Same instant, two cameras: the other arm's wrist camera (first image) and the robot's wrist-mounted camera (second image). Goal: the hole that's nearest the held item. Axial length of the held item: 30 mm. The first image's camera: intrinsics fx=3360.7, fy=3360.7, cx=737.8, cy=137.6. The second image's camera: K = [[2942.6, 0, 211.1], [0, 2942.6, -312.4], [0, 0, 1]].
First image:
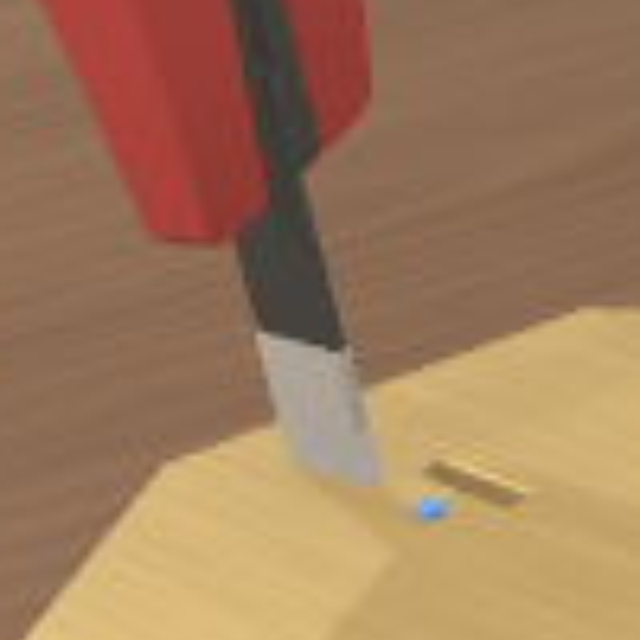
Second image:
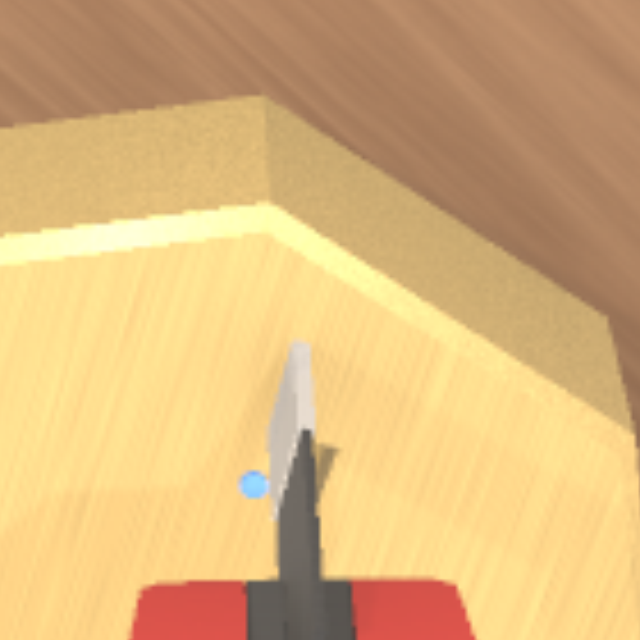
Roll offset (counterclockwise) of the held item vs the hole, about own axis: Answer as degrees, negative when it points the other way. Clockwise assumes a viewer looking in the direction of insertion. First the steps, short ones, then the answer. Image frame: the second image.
Across its tip, its midline runs from (279, 385) to (296, 388)
Matched to the hole, that would run from (279, 384) to (296, 388)
So it's rolled about 2° counterclockwise
Answer: 2
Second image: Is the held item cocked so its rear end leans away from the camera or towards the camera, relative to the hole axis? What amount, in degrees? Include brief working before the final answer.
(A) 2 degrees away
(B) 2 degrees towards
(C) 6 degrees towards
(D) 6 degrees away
Tip at (288, 386)
20 mm back along its center line: (299, 574)
If it were straight, that would be at (302, 584)
The difference has a component of 10.3 px towards the camera
At about 12.84 px/mm, that's 10.3 / 12.84 = 0.8 mm
Its rear end leans asin(0.8 / 20) = 2° that way, so its tip points away from the camera
Answer: B
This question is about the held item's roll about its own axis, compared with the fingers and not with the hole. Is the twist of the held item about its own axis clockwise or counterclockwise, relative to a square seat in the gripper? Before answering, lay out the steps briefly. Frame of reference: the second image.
Across its tip, its midline runs from (279, 385) to (296, 388)
Square in the fingers, that would run from (279, 386) to (297, 386)
So it's rolled about 13° clockwise
Answer: Clockwise
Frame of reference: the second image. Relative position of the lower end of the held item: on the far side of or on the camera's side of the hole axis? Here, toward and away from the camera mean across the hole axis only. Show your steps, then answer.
The second image: tip at (288, 386), hole at (309, 494)
The first image: tip at (336, 471), hole at (473, 481)
Let g be the gap along the axis, d the offset away from the second image's camera, and s the offset to the right in the second image
s ≈ -0.9 mm
In the second image it looks -7.2 mm out along the axis: 0.63 g + 0.78 d = -7.2
In the first image it looks 2.4 mm out along the axis: 0.85 g - 0.27 d + 0.45 s = 2.4
Solving: g = 0.3 mm, d = -9.5 mm
Answer: Camera's side
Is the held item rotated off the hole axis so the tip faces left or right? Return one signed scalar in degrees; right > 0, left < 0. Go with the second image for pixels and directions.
0
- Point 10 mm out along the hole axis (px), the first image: (446, 347)
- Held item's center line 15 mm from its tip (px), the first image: (283, 271)
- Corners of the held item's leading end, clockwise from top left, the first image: (290, 463), (303, 454), (383, 479), (370, 488)
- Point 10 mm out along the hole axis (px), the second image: (317, 591)
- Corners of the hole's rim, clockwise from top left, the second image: (312, 445), (337, 450), (306, 541), (281, 536)
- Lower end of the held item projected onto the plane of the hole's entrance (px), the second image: (288, 383)
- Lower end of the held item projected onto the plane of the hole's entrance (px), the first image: (337, 475)
